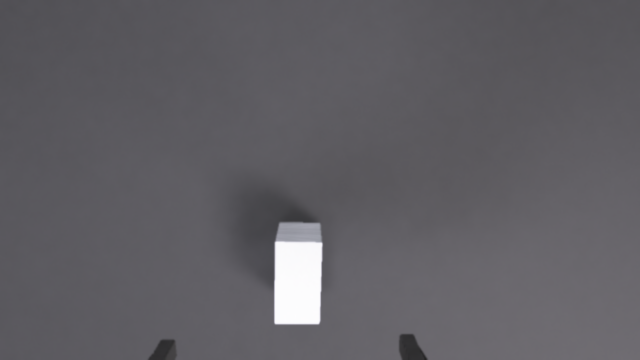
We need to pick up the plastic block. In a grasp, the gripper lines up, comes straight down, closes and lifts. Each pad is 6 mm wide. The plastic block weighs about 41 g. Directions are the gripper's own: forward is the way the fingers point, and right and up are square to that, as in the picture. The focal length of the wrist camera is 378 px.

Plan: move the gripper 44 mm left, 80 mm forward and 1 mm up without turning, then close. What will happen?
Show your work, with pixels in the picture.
Open fingertips: [149, 265] and [303, 262]
Their height above the table: 7 mm
Way in: a finger hits the plastic block at [304, 288].
Answer: A finger hits the plastic block on the way in.
